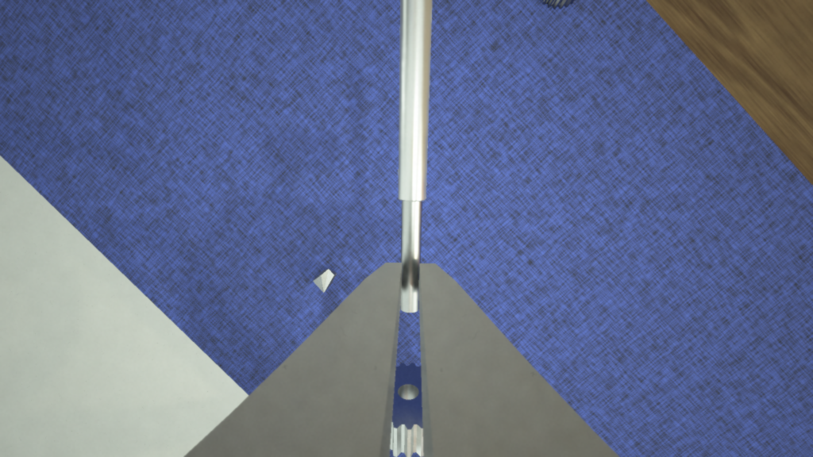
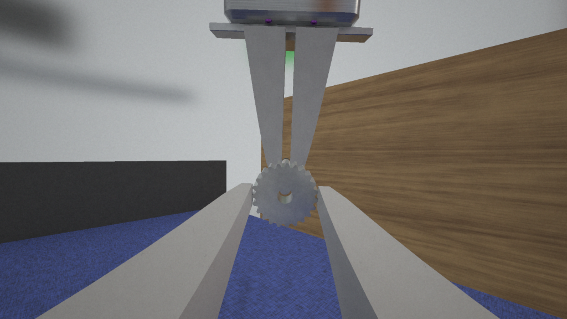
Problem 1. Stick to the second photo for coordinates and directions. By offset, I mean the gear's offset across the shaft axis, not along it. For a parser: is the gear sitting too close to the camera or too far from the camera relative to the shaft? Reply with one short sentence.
It is too close to the camera.
